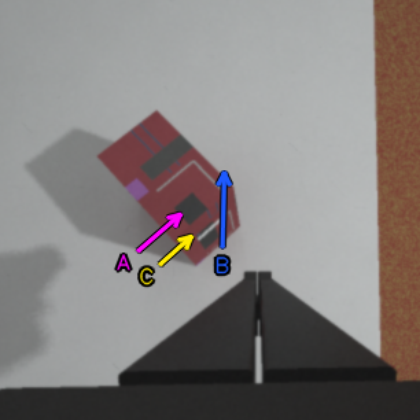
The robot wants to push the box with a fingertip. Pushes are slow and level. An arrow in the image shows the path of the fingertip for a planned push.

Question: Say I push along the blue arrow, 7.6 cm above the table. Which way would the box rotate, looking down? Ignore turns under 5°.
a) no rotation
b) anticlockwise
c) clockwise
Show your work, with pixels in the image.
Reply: The push goes from [222, 246] to [224, 173].
In the image, it goes mostly up.
The center of mass is at [178, 196]. Projected to the push's height, it's at [171, 183].
The push's line passes right of the center of mass.
Pushing up, right of the center of mass, turns it counterclockwise.
Answer: b
